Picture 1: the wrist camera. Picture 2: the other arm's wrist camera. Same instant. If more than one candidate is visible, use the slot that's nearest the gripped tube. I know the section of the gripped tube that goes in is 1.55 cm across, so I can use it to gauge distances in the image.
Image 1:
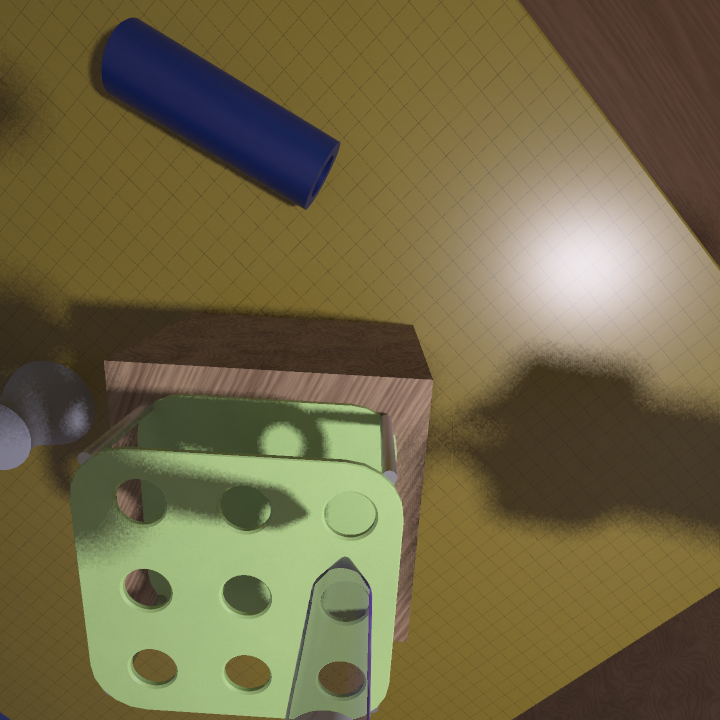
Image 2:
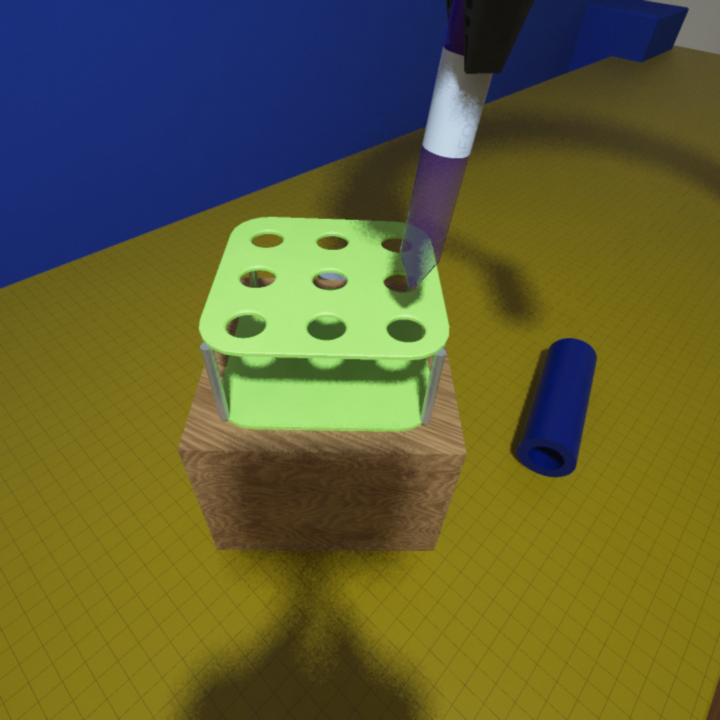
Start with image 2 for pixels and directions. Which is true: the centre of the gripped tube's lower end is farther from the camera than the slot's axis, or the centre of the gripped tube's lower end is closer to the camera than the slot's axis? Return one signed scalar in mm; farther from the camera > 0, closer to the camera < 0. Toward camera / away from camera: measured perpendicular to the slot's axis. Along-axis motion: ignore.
+0.3

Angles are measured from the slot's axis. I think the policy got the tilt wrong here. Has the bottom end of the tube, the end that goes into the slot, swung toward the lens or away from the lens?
toward

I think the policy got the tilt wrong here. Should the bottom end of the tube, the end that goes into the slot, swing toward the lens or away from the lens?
away
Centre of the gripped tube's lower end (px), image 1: (345, 562)
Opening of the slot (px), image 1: (349, 516)
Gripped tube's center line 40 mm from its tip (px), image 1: (332, 682)
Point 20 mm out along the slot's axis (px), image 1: (346, 557)
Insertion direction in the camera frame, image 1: [0.03, -0.28, 0.96]
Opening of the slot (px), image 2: (406, 327)
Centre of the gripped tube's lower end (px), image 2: (412, 285)
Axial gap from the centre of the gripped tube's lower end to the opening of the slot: 22.5 mm
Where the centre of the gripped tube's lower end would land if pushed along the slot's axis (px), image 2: (406, 327)
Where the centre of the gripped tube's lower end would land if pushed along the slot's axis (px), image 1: (348, 516)
